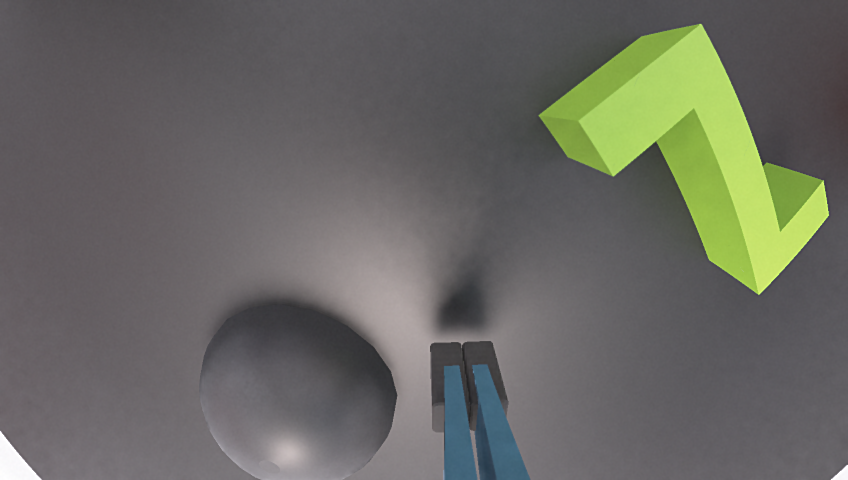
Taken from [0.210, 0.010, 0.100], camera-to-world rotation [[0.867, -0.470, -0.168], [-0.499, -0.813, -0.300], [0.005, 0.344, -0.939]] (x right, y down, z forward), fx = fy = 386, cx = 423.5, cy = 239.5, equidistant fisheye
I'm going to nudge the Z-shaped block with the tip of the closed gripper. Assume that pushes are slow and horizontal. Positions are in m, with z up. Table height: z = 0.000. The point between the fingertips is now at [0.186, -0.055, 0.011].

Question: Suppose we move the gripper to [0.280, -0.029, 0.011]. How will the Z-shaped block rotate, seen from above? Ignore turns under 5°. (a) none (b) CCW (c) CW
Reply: c

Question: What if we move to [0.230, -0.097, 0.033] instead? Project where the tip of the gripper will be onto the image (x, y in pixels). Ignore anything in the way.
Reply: [658, 423]
